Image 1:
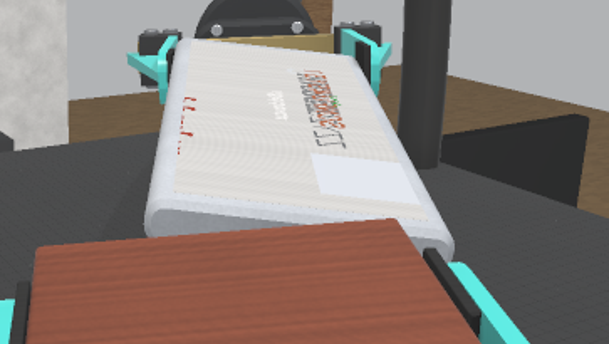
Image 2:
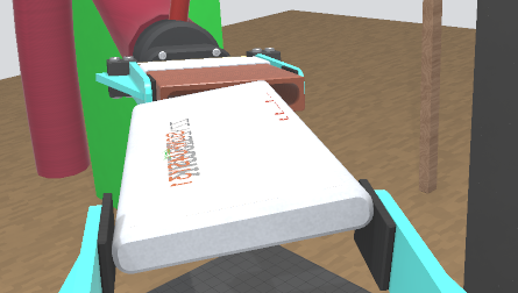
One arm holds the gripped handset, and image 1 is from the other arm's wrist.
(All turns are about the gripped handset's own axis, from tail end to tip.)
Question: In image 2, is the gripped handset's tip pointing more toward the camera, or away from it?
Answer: away

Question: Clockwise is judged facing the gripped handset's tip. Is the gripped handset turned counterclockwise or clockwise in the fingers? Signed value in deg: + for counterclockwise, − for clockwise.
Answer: -9

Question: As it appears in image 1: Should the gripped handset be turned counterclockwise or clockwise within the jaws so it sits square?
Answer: counterclockwise
